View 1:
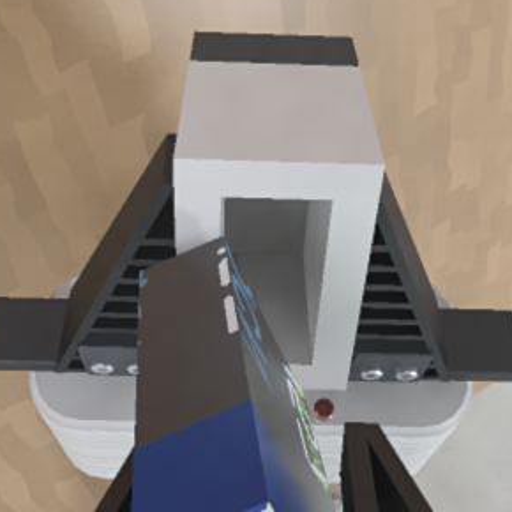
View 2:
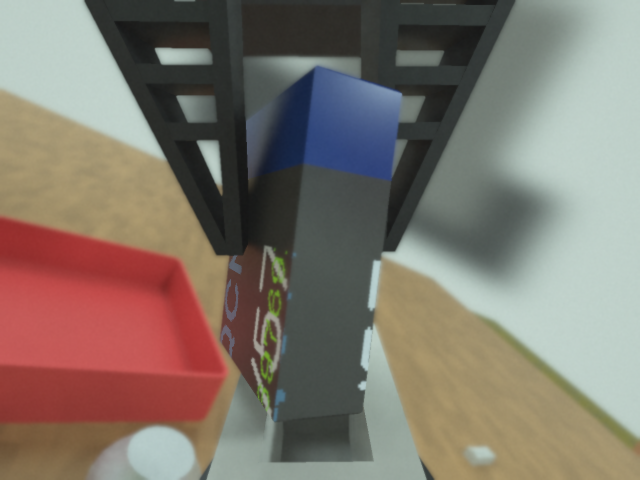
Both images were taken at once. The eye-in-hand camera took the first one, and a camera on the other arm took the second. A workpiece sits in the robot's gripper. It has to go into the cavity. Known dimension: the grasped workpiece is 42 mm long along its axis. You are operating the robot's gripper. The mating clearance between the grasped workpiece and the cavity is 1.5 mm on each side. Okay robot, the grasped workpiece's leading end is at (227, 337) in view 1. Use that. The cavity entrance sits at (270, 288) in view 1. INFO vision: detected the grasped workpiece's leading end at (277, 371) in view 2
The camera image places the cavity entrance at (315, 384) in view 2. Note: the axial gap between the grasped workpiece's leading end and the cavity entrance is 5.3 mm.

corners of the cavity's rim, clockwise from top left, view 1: (220, 196), (333, 199), (312, 365), (217, 363)
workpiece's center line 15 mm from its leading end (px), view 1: (238, 416)
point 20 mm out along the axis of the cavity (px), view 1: (273, 412)
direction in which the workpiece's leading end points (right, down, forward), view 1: [-0.14, -0.33, 0.93]
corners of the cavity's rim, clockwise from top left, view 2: (280, 336), (350, 336), (373, 461), (258, 462)
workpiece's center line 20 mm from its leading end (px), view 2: (292, 247)
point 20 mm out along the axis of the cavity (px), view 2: (315, 274)
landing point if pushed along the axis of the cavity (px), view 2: (278, 400)
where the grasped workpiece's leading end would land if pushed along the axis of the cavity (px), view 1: (228, 308)
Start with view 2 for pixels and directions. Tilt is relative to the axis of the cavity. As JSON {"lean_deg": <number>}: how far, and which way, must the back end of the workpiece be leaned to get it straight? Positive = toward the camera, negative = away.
{"lean_deg": 12}
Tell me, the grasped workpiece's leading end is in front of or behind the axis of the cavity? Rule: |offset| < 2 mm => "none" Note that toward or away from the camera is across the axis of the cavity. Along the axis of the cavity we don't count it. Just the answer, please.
in front
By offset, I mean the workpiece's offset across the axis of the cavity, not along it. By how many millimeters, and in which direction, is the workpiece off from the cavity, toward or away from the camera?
4.2 mm toward the camera
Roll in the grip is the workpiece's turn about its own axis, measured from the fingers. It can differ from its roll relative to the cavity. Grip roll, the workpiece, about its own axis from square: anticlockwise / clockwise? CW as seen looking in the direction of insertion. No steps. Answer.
anticlockwise
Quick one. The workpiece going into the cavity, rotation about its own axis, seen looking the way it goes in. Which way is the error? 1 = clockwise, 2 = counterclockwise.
2
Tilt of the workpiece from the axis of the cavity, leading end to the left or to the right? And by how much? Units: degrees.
8° left
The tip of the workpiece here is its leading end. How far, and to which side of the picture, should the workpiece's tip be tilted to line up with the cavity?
8° to the right
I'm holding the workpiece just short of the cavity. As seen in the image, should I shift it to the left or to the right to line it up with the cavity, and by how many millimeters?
To the right, 6.4 mm
